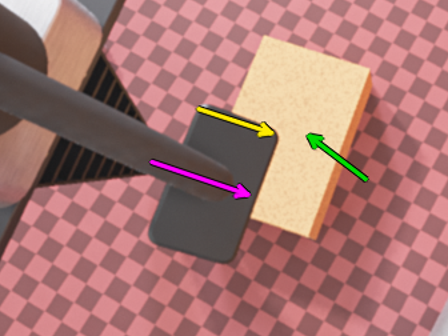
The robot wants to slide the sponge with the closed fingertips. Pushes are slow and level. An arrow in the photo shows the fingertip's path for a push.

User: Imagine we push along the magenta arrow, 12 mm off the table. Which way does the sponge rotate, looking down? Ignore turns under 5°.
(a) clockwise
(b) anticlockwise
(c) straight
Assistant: b
